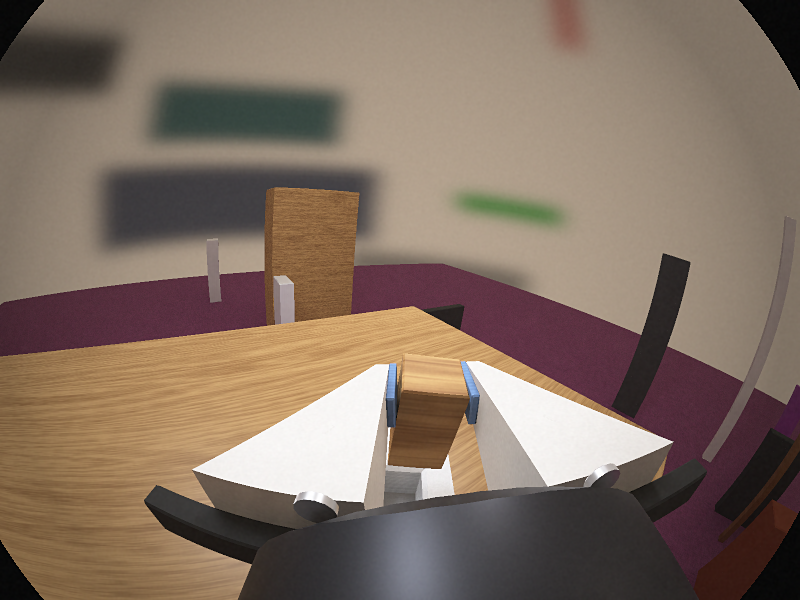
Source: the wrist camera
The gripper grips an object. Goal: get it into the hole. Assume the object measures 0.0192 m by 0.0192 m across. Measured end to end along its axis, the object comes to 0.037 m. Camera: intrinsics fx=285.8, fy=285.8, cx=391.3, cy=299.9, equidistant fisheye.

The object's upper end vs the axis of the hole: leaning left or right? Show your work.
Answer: Tip at (414, 448)
30 mm back along its center line: (430, 389)
If it were straight, that would be at (427, 384)
The difference has a component of 3.9 px right
At about 3.17 px/mm, that's 3.9 / 3.17 = 1.2 mm
Its upper end leans asin(1.2 / 30) = 2° that way, so its tip points left
=> right
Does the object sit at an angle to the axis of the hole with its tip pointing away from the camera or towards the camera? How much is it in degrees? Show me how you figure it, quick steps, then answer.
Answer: If it were straight, the object would be seen about 44° from end-on
It's seen about 39° from end-on
Its upper end leans 44 - 39 = 5° towards the camera, so its tip points away from the camera
=> 5 deg away
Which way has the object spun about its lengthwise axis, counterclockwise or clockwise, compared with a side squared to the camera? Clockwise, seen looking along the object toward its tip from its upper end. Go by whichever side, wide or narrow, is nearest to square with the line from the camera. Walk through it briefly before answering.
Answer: Across its tip, its midline runs from (390, 445) to (437, 449)
Square to the camera, that would run from (391, 441) to (437, 453)
So it's rolled about 13° counterclockwise
=> counterclockwise
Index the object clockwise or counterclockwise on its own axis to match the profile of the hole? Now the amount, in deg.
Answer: 1 deg counterclockwise
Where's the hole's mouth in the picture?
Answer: (399, 486)
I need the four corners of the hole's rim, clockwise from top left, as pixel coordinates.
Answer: (378, 467), (421, 470), (424, 505), (374, 503)
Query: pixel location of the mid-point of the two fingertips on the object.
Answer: (427, 375)
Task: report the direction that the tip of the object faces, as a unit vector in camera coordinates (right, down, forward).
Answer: [-0.12, 0.91, 0.39]
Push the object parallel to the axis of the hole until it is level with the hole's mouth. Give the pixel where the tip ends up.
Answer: (405, 486)
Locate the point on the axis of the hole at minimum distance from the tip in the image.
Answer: (407, 447)
